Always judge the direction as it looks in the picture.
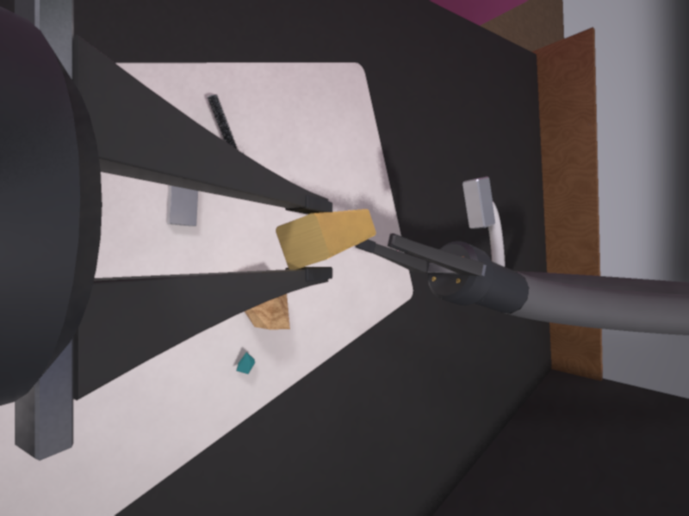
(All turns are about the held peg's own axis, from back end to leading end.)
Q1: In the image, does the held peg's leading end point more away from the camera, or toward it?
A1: Away
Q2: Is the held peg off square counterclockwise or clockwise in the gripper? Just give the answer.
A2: Counterclockwise
